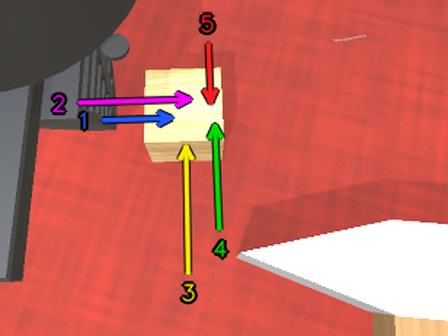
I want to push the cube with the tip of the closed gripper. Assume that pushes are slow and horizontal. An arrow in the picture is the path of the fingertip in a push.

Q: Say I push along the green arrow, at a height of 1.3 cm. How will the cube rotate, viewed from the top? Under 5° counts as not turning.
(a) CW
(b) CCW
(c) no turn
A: b

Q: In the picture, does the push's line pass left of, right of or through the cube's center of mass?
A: Right of it
